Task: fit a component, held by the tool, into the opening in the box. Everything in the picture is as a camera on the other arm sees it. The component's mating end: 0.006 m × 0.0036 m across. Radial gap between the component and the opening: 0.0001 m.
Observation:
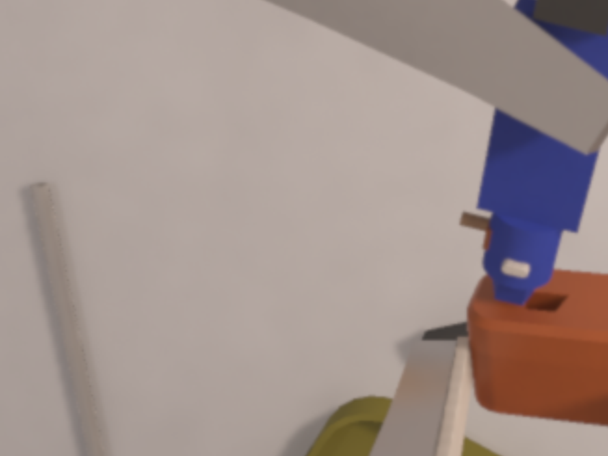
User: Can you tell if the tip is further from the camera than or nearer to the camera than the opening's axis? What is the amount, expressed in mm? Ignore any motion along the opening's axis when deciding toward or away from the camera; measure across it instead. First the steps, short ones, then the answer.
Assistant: Tip at x=511, y=294, opening at x=543, y=301
Gap along the axis ≈ 0.7 mm
Pushed straight in, it lands at x=511, y=298
Its miss has a component of 4.1 px further from the camera
Scale that way ≈ 4.5 px/mm
Offset = 4.1 / 4.5 = 0.9 mm
Final answer: Further, 0.9 mm
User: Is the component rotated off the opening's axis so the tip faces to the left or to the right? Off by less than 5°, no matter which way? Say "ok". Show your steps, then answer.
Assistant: Tip at x=511, y=294
30 mm back along its center line: x=554, y=103
If it were straight, that would be at x=498, y=92
The difference has a component of 55.2 px to the right
At about 8.48 px/mm, that's 55.2 / 8.48 = 6.5 mm
Its rear end leans asin(6.5 / 30) = 13° that way, so its tip points to the left
Final answer: Left
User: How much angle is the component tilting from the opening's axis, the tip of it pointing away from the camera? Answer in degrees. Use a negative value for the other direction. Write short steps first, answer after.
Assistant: If it were straight, the component would be seen about 53° from end-on
It's seen about 50° from end-on
Its rear end leans 53 - 50 = 3° nearer to the camera, so its tip points further from the camera
Final answer: 3
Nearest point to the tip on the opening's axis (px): x=543, y=296
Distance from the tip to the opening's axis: 4.4 mm
